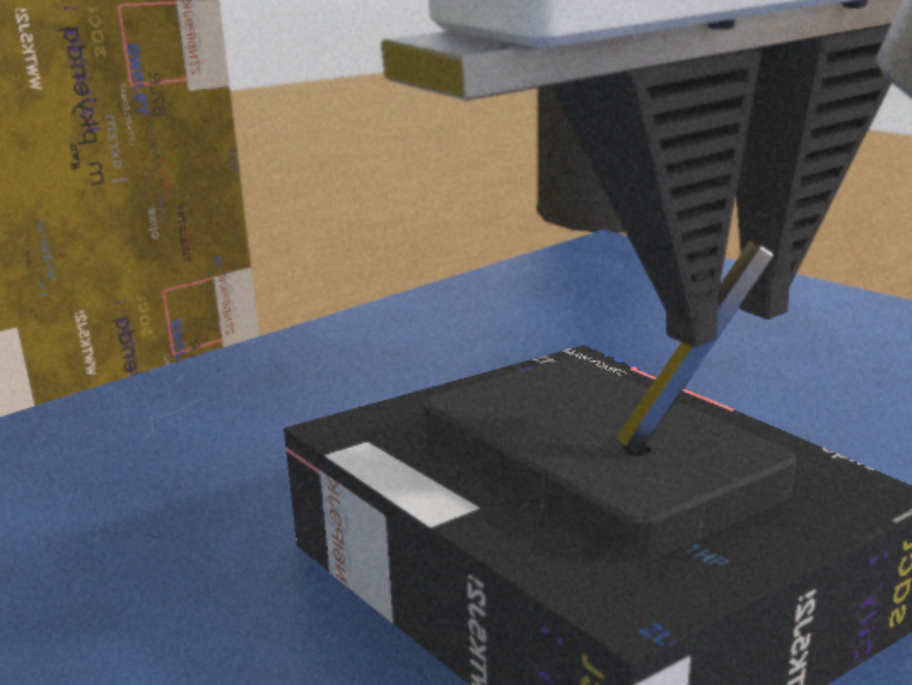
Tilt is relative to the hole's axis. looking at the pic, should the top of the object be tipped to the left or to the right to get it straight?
left
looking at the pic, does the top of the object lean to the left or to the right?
right
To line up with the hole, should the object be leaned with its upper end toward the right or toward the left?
Its upper end should be leaned toward the left.
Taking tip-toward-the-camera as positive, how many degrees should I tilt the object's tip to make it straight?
-12 degrees
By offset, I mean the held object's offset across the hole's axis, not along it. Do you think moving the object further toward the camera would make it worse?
Yes
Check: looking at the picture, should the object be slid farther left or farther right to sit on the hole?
Farther right
